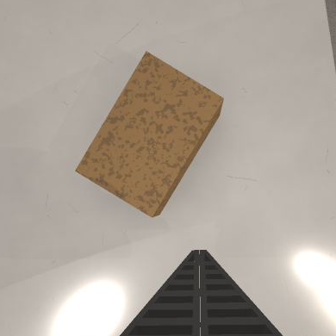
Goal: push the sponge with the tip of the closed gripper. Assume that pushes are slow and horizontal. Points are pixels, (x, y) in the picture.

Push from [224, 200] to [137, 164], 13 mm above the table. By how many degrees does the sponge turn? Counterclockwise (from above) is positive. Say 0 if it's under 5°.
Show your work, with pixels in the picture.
In the picture, it goes mostly left.
The center of mass is at [153, 140].
The push's line passes below the center of mass.
Pushing left, below the center of mass, turns it clockwise.
Answer: -34
